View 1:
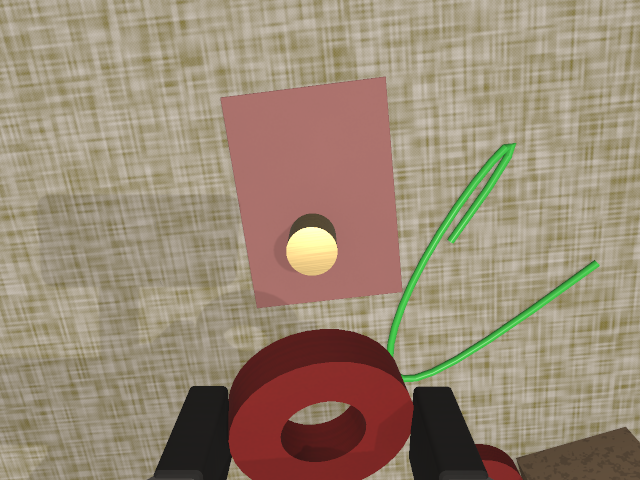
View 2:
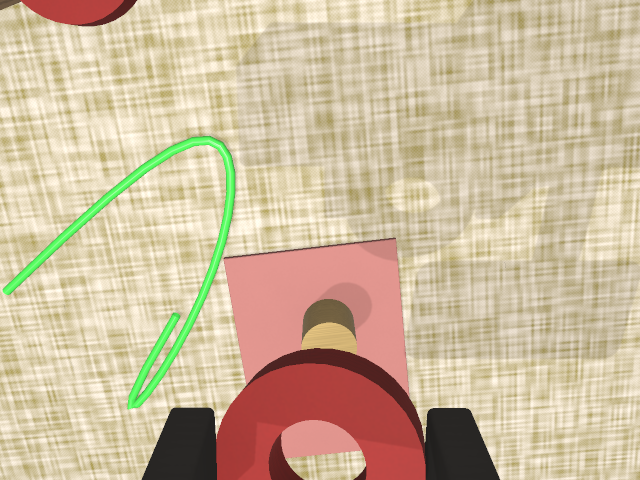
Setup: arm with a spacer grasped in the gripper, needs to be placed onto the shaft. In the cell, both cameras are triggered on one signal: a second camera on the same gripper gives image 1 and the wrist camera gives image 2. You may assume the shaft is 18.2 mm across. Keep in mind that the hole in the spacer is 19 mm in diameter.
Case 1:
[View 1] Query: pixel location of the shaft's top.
(311, 251)
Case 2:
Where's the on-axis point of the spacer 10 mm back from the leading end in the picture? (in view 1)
(323, 430)
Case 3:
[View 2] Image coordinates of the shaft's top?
(329, 347)
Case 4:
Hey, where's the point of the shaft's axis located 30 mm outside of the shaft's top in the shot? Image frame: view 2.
(331, 400)
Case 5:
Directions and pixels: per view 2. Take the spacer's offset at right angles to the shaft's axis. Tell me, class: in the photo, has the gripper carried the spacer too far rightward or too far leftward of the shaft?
It has carried it too far leftward.
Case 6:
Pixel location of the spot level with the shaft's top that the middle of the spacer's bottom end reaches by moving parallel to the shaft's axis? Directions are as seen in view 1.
(317, 286)
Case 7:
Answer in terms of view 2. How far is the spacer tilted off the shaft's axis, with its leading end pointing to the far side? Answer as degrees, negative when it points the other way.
12.2
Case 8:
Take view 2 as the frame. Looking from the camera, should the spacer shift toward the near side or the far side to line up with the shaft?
Far side
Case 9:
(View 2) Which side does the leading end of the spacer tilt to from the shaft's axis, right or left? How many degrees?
right, 9.1 degrees
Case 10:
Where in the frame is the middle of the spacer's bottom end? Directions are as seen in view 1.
(316, 396)
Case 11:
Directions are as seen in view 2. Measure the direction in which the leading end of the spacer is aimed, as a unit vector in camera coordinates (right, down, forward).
[0.16, -0.10, 0.98]
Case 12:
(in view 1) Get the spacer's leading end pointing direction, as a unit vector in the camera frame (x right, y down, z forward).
[-0.16, -0.48, 0.86]
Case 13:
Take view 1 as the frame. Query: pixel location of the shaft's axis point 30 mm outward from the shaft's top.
(310, 284)
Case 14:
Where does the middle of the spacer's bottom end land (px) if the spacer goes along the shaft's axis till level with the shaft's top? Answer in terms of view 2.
(323, 310)
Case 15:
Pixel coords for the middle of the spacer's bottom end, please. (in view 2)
(325, 443)
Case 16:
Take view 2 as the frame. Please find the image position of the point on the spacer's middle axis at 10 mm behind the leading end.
(317, 466)
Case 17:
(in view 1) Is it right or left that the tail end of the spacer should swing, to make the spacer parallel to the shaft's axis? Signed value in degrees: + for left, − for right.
9.7
